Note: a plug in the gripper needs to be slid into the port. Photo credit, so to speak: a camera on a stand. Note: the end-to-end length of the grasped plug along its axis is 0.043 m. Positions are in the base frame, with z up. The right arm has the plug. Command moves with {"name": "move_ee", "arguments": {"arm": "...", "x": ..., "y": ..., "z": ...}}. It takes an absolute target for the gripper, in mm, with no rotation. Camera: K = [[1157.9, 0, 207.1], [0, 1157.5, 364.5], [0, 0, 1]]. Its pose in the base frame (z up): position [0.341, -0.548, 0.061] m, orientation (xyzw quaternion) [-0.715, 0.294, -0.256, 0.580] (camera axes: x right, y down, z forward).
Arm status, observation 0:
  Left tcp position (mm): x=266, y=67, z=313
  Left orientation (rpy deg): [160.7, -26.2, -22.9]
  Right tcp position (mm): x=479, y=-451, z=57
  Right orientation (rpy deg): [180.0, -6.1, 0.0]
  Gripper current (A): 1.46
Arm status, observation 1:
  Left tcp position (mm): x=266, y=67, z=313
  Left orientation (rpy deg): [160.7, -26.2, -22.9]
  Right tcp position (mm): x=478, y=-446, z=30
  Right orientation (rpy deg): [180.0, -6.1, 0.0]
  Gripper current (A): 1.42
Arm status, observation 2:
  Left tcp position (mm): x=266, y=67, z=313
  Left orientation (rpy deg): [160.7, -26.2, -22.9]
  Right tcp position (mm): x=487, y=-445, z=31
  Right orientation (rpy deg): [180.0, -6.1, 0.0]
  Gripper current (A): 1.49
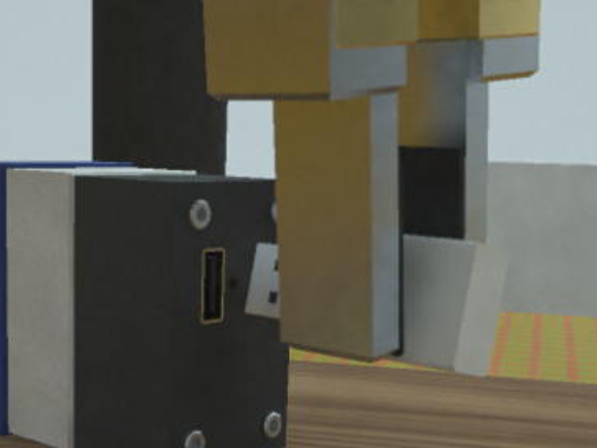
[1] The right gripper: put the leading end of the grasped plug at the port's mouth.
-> {"name": "move_ee", "arguments": {"arm": "right", "x": 488, "y": -433, "z": 29}}
